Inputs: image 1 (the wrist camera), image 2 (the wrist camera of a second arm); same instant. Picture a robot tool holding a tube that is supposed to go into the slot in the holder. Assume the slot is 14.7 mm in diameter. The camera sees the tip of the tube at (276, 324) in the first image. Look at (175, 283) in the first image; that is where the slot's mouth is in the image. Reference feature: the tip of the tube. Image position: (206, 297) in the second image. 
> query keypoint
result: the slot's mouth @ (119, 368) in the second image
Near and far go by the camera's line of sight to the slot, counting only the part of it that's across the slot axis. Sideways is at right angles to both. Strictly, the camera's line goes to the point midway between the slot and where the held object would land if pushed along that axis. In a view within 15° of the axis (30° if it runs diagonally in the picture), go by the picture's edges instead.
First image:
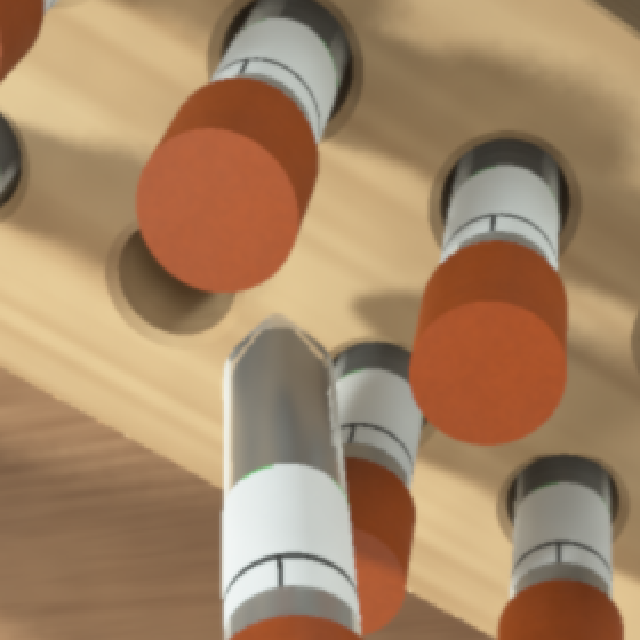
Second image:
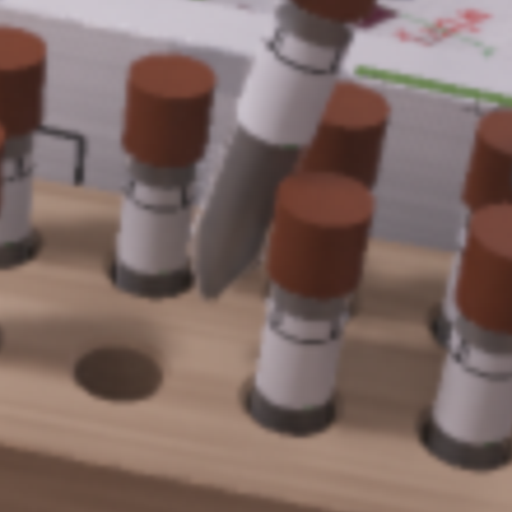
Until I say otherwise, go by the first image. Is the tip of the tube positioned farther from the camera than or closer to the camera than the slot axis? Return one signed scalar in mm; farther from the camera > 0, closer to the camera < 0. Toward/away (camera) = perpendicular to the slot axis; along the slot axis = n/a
-6.7

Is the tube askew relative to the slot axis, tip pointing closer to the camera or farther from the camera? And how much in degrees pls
0 deg

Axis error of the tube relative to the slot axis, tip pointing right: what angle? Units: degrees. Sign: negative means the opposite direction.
-11

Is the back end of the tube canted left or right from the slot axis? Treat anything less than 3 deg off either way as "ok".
right
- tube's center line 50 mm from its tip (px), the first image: (291, 617)
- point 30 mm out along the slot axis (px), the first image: (116, 404)
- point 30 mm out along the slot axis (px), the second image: (133, 218)
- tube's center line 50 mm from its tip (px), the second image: (307, 41)
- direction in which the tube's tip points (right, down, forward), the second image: [-0.26, 0.77, 0.58]
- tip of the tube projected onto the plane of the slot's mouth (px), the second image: (198, 352)
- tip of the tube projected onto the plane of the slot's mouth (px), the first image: (291, 281)

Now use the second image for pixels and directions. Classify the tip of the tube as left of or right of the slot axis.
right

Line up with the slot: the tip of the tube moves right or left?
left
